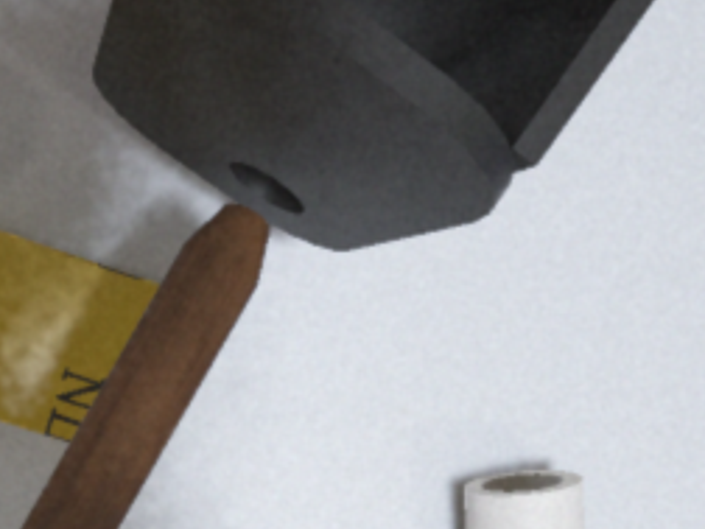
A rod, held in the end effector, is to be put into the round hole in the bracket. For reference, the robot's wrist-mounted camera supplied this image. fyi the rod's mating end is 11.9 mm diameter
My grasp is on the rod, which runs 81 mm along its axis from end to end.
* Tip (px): (245, 221)
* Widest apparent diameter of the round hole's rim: 88 px
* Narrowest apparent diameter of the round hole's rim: 24 px
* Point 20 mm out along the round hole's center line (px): (187, 312)
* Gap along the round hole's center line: 6.3 mm
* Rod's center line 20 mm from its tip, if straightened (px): (164, 348)
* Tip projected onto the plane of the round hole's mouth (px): (272, 179)
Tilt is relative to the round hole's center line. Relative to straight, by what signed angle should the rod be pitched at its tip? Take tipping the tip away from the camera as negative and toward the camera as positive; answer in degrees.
+14°
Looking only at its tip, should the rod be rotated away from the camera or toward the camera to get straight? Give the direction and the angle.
Toward the camera, 14°
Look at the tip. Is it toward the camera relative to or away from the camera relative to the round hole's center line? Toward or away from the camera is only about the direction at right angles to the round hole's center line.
Toward
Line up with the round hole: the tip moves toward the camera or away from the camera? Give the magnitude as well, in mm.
Away, 5.3 mm
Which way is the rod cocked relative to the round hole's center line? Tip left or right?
Left
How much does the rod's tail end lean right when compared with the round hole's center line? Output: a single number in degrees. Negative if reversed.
3
